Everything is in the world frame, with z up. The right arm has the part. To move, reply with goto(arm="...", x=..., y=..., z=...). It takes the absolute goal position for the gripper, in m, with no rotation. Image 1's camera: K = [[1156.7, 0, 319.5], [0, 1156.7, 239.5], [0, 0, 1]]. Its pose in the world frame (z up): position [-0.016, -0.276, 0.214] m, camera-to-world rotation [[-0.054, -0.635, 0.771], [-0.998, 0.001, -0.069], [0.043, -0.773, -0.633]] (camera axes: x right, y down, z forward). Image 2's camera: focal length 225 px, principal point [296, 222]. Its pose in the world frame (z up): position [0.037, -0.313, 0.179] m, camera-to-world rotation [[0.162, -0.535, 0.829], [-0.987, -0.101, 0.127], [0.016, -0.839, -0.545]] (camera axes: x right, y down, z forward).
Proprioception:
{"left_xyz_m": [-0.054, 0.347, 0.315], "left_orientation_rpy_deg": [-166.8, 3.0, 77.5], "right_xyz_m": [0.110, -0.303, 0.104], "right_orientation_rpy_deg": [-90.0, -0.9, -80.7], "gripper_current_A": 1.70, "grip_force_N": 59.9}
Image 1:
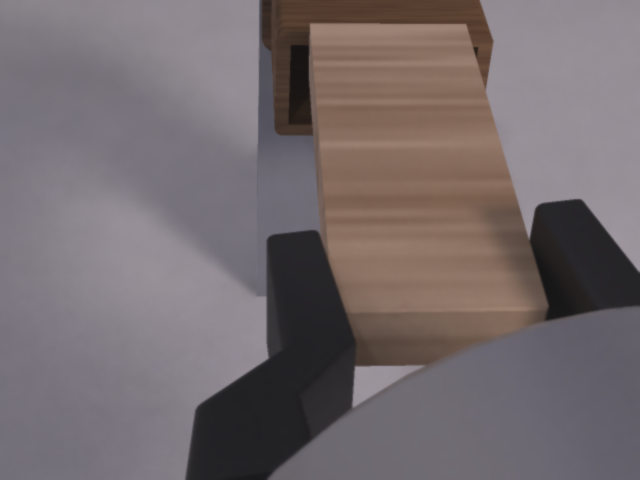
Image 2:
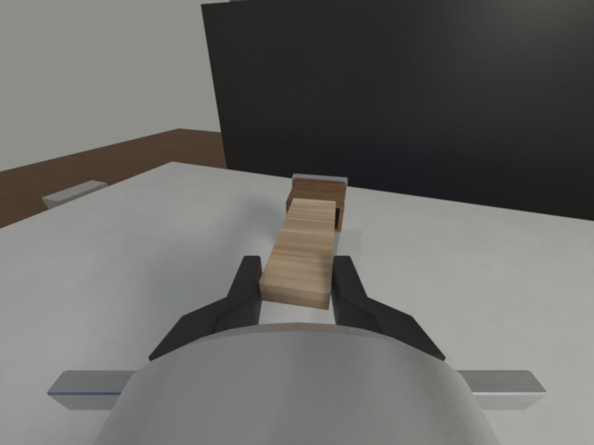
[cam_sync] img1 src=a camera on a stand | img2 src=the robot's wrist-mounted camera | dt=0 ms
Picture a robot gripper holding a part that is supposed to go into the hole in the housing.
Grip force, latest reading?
59.9 N
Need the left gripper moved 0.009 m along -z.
goto(arm="left", x=-0.054, y=0.347, z=0.306)
